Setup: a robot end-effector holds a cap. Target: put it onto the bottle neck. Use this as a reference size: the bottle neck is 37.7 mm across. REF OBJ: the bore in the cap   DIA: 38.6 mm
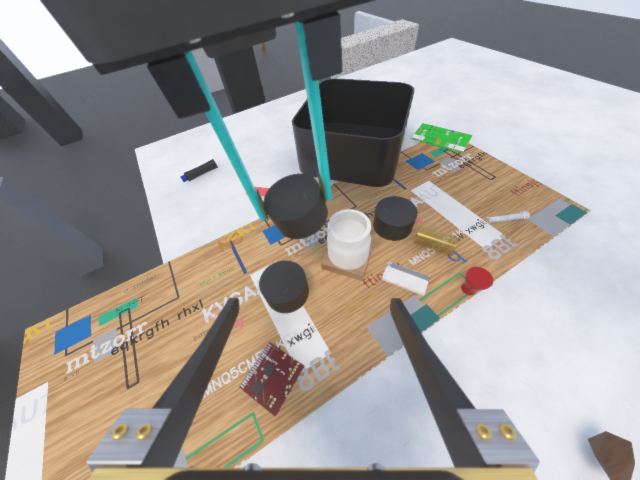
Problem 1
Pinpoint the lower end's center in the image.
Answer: x=301, y=216
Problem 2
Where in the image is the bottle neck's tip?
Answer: x=349, y=224
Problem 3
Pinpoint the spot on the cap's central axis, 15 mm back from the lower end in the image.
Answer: x=295, y=204
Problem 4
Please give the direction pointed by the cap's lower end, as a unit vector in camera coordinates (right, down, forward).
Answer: [0.25, 0.49, 0.83]
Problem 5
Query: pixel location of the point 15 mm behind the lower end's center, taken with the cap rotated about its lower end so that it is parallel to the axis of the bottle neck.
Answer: x=299, y=203
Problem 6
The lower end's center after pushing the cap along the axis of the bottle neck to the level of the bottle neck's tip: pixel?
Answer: x=304, y=232
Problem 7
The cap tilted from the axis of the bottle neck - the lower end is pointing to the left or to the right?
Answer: Right
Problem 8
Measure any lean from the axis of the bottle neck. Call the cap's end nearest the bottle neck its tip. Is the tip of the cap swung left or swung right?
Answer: It's swung right.
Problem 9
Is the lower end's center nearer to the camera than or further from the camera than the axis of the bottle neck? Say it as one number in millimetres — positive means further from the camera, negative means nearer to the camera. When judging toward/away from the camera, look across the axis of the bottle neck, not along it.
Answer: -6
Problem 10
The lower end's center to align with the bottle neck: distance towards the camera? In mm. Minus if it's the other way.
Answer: -6
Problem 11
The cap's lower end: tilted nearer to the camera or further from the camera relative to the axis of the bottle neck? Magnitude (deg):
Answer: 5° further
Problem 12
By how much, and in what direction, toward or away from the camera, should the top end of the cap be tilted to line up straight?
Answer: 5° away from the camera
